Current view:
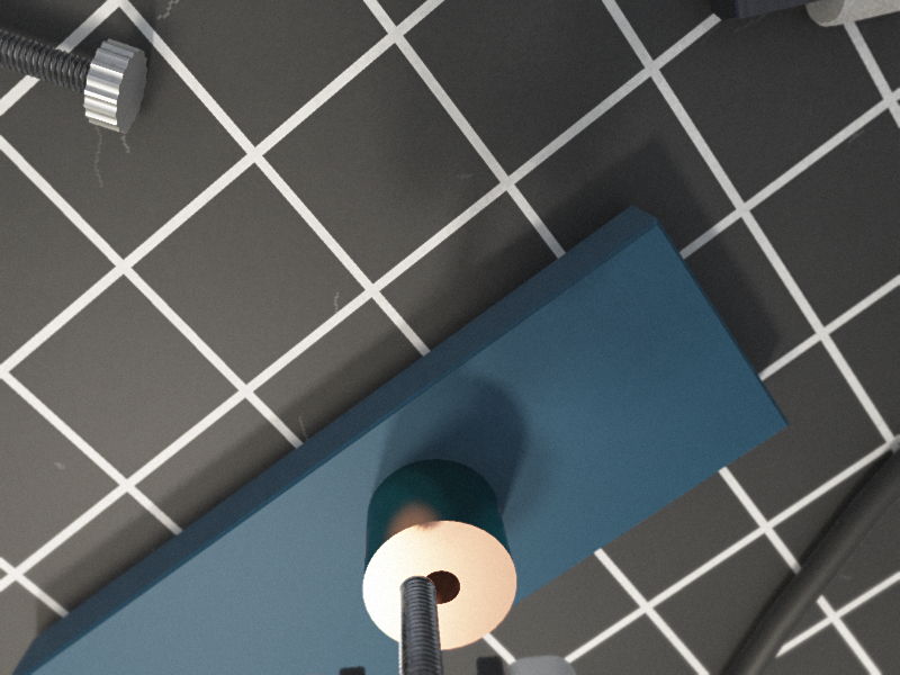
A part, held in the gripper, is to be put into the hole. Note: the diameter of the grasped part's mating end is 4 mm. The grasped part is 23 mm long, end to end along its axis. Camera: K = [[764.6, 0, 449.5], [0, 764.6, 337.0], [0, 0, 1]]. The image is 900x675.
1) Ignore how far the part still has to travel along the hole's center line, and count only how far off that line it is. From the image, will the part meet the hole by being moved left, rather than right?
No

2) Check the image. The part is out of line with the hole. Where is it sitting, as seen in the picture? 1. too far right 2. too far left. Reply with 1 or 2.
2

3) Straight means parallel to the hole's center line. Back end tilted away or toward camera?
toward

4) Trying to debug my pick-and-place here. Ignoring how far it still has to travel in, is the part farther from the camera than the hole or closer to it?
Closer

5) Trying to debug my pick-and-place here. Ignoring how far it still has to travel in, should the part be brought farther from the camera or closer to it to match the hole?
Farther
